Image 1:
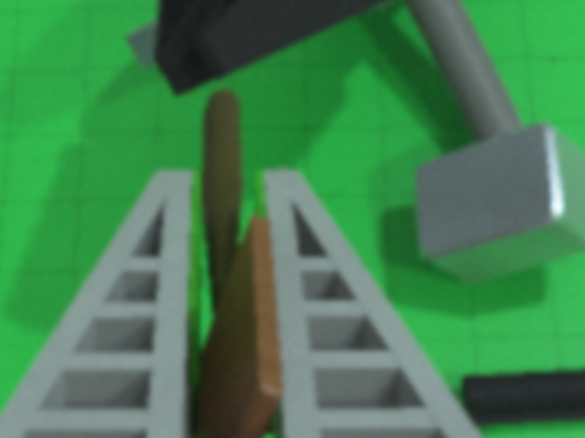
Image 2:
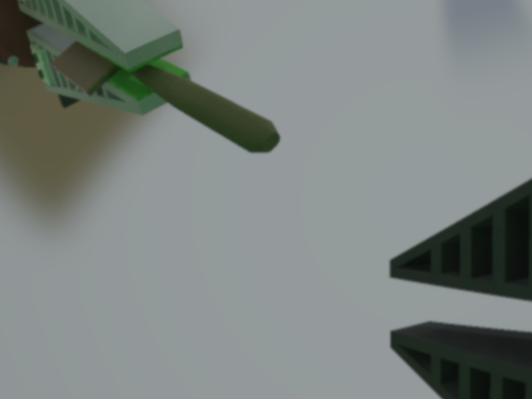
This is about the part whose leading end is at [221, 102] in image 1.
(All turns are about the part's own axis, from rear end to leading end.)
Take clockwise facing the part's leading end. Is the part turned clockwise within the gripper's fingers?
no
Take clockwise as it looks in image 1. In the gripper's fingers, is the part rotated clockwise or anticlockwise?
clockwise
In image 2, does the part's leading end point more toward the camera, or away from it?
toward
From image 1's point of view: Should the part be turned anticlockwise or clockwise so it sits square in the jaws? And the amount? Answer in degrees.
18° anticlockwise
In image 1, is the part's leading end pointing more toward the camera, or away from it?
away
